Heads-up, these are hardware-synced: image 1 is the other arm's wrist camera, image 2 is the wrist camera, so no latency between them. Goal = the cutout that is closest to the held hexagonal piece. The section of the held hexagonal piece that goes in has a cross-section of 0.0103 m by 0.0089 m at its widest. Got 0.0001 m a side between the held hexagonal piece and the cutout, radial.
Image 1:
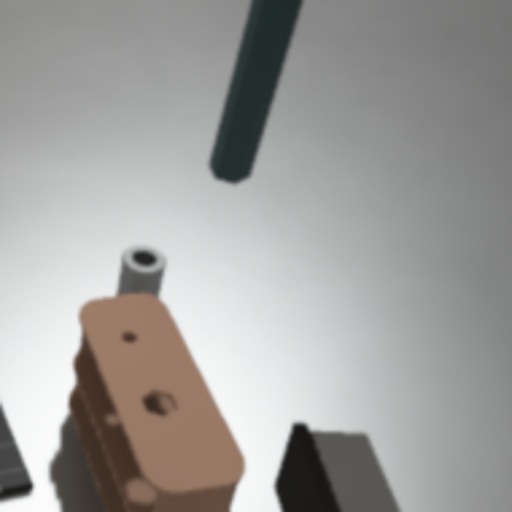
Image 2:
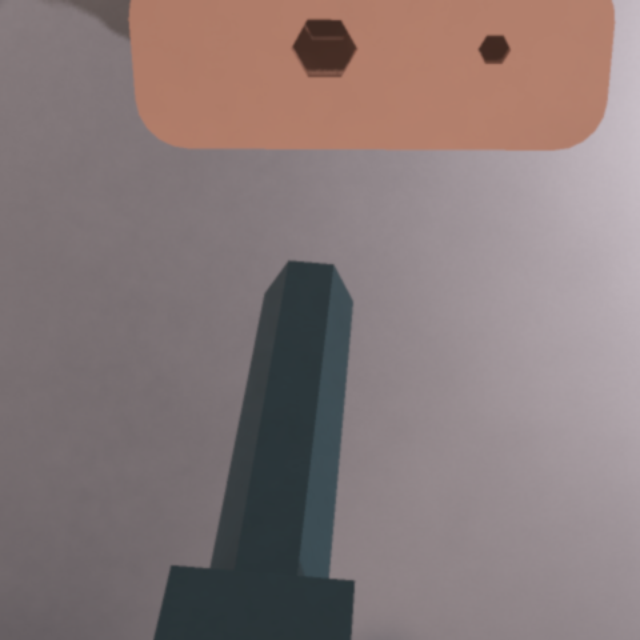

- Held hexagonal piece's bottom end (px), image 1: (228, 173)
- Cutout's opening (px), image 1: (159, 402)
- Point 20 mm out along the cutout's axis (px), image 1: (170, 353)
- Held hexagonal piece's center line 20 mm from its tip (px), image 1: (248, 103)
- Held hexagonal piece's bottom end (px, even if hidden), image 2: (309, 294)
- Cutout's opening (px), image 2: (324, 48)
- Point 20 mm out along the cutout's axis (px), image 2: (321, 88)
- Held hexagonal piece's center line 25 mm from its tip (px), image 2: (293, 407)
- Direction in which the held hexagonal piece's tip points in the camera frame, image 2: [0.03, -0.56, 0.83]
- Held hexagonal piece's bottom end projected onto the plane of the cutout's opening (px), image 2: (325, 81)
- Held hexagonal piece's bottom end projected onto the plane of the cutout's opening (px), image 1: (176, 400)

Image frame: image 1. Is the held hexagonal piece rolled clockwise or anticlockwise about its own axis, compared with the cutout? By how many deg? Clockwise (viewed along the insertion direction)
4° clockwise

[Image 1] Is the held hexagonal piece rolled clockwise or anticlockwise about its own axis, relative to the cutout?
Clockwise

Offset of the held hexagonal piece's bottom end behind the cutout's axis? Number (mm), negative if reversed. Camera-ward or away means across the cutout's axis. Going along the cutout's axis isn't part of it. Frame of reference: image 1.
3

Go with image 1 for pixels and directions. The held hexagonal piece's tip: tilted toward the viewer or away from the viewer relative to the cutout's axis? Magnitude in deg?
1° away

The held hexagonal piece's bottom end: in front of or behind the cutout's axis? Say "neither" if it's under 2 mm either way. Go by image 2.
Behind

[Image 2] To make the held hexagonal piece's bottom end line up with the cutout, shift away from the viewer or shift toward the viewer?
Toward
